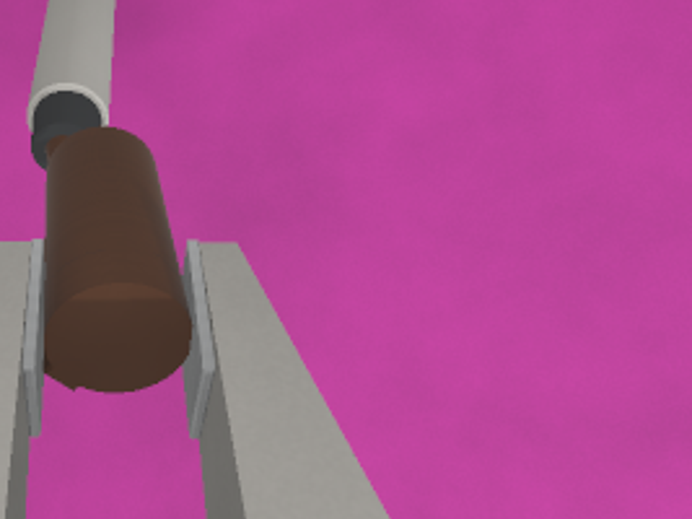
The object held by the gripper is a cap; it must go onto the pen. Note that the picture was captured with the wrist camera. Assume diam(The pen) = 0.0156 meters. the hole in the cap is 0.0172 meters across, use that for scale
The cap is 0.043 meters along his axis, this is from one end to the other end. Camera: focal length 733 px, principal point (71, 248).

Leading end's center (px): (101, 175)
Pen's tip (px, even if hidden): (60, 171)
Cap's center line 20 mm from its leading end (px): (108, 240)
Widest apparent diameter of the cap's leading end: 110 px
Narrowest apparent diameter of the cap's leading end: 95 px
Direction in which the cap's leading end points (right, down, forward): [-0.02, -0.59, 0.81]
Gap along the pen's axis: 15.7 mm
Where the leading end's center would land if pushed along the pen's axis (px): (104, 125)
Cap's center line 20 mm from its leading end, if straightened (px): (96, 253)
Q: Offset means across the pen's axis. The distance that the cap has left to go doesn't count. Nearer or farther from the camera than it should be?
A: nearer
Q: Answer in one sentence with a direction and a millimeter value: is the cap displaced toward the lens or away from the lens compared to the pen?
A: It is displaced 12.5 mm toward the lens.
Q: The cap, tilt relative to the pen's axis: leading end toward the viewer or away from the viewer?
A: Away
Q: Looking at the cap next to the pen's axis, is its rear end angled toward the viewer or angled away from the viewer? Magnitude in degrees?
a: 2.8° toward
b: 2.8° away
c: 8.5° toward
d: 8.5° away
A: c
